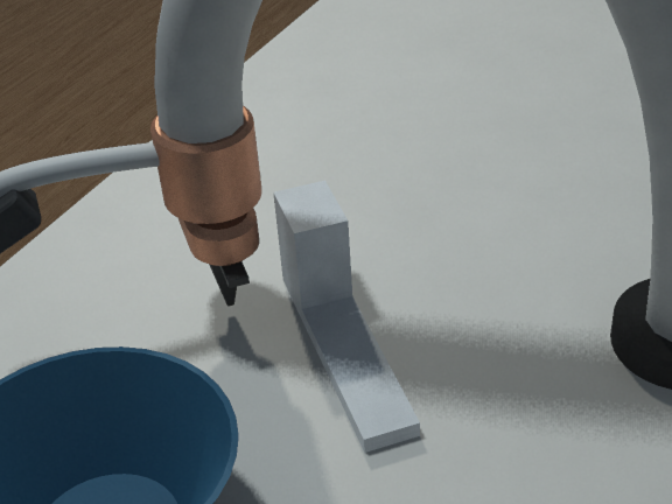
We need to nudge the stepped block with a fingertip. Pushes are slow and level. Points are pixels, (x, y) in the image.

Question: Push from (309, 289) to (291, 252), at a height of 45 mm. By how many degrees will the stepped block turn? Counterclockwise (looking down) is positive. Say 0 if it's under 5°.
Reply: -12
